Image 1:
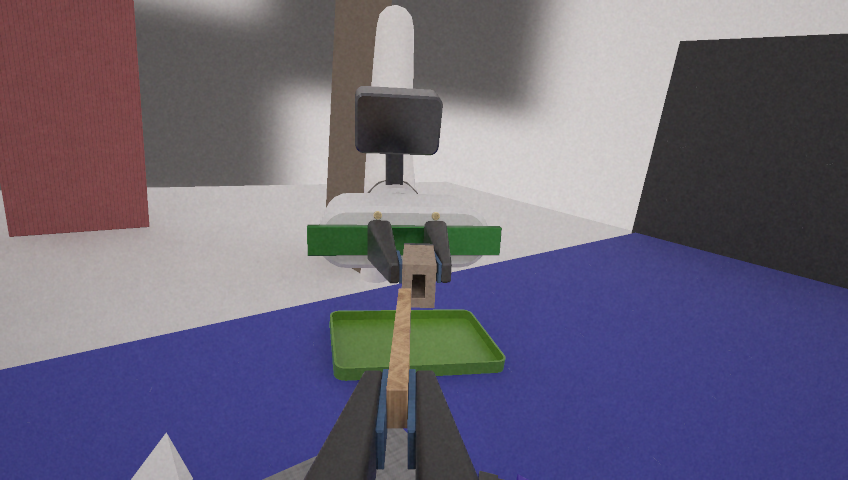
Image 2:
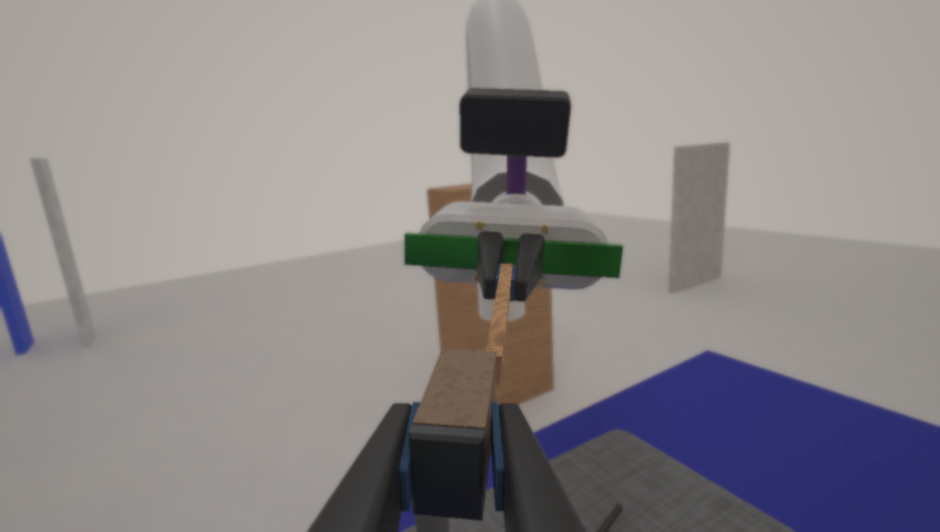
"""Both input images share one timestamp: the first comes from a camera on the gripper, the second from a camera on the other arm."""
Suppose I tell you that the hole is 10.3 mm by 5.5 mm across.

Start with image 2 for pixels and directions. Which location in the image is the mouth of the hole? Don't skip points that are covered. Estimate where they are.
[468, 383]
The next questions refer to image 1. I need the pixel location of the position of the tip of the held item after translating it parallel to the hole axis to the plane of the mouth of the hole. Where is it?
[405, 290]
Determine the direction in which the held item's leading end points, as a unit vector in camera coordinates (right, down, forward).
[-0.02, -0.18, 0.98]
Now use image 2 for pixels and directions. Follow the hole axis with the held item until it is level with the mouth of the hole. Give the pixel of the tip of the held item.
[489, 390]
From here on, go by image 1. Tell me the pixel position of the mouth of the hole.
[418, 286]
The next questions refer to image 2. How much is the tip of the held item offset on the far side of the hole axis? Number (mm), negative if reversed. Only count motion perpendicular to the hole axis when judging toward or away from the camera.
0.9
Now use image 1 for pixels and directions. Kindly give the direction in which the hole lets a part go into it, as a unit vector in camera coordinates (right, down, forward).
[-0.02, -0.25, 0.97]
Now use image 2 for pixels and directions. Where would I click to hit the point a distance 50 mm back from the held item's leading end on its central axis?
[503, 297]
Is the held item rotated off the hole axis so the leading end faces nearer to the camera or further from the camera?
Further
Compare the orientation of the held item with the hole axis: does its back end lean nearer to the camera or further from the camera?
Nearer
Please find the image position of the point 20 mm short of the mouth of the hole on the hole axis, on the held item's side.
[477, 348]
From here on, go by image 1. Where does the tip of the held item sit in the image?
[404, 300]
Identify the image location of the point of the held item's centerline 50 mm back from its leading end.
[400, 358]
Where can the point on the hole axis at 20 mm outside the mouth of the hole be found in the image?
[419, 305]
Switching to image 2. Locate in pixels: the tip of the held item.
[492, 370]
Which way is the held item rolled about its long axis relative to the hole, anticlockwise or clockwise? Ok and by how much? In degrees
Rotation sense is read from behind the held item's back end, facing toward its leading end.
Anticlockwise, 2°
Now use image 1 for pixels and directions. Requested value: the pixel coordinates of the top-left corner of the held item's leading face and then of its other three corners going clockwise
[398, 288], [410, 288], [410, 311], [398, 311]
